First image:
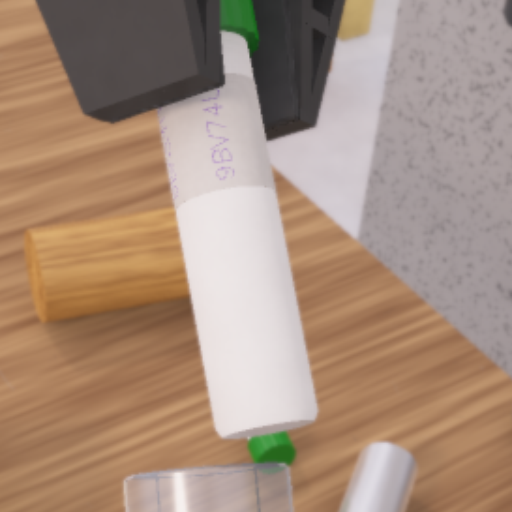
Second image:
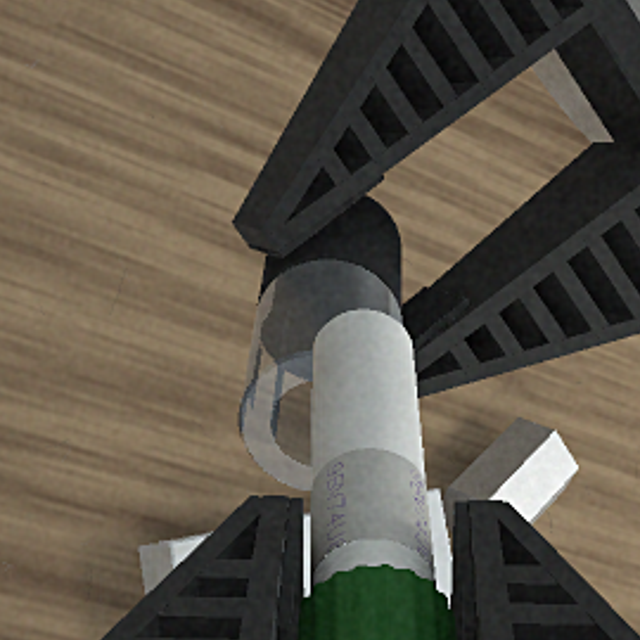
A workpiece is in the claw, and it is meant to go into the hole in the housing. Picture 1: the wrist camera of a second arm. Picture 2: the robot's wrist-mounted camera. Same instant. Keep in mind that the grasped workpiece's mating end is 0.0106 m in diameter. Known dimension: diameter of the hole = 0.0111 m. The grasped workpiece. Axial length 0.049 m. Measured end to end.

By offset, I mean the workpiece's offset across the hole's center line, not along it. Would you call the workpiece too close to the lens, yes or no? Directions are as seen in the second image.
Yes
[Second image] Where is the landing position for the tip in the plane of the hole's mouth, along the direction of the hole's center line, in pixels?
(363, 333)
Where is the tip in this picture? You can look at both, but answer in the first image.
(268, 429)
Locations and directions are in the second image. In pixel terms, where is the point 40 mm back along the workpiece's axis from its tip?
(374, 622)
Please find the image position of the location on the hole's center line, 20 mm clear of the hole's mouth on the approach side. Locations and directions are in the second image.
(311, 534)
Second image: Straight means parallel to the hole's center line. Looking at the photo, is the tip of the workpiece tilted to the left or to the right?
To the left.
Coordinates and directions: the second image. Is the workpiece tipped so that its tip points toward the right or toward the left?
Its tip points toward the left.
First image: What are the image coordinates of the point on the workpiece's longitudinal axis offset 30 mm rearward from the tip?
(215, 147)
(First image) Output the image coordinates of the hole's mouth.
(206, 471)
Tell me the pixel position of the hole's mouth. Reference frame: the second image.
(320, 424)
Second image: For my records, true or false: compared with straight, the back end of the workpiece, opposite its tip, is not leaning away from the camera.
False
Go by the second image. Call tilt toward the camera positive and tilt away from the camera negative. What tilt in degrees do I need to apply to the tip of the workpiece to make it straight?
-5°
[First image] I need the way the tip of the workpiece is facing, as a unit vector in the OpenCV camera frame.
[0.18, 0.98, -0.12]
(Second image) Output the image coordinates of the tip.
(362, 347)
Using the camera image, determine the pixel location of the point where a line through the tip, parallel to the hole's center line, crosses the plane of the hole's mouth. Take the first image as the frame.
(271, 459)
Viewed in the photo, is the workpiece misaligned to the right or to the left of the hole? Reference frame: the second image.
Right
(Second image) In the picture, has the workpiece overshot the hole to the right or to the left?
It has overshot to the right.
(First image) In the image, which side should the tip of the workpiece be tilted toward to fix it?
Left
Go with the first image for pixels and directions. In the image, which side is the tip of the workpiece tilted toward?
Right
